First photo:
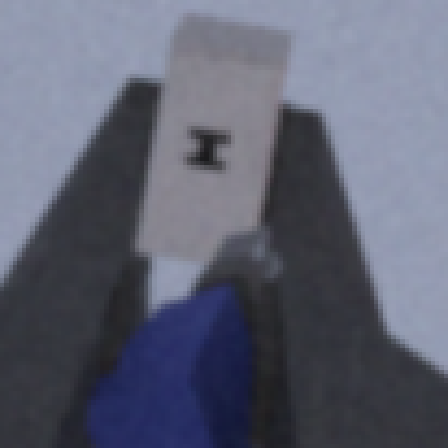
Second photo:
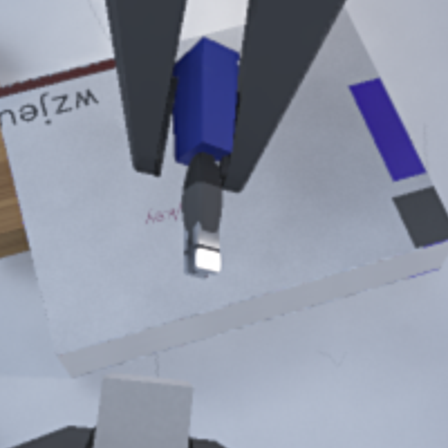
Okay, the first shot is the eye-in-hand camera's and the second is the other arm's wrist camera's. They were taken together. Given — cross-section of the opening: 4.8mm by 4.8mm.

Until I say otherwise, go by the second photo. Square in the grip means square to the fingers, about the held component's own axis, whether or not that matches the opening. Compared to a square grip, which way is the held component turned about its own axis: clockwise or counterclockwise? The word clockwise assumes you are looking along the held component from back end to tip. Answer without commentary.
Counterclockwise

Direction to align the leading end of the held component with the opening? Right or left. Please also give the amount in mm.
Left, 8 mm

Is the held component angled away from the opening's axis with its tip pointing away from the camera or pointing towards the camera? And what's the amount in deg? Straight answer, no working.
0°

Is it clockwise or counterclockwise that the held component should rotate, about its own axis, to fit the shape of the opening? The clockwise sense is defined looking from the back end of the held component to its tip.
Clockwise

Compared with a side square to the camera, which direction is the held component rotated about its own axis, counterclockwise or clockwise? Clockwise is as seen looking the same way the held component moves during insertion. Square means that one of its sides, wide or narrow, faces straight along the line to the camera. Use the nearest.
Counterclockwise

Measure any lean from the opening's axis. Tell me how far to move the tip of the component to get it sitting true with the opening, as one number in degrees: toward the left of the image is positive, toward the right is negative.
5°

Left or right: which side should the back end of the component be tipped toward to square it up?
Right

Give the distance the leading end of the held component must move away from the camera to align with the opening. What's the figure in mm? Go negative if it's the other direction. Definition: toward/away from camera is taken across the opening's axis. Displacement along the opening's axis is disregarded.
2
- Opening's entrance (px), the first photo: [207, 149]
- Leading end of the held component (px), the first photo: [253, 249]
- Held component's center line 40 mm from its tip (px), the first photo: [171, 438]
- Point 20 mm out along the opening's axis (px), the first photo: [187, 207]
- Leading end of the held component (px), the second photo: [201, 273]
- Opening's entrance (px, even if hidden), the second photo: [144, 391]
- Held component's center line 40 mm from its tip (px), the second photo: [203, 77]
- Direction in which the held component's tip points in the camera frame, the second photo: [-0.01, 0.97, -0.25]
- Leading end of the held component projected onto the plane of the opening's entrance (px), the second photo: [188, 393]
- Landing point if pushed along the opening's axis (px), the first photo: [266, 181]

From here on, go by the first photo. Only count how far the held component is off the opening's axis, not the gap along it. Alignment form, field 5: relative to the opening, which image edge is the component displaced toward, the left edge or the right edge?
Right edge
